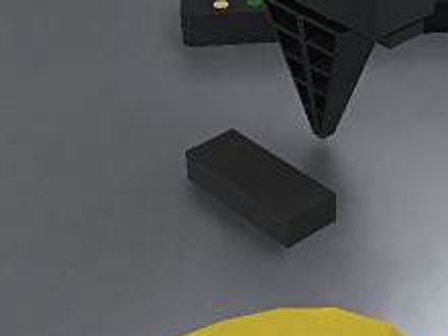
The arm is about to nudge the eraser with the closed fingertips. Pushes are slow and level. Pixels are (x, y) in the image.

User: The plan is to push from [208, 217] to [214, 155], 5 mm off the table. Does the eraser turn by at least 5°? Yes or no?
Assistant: Yes
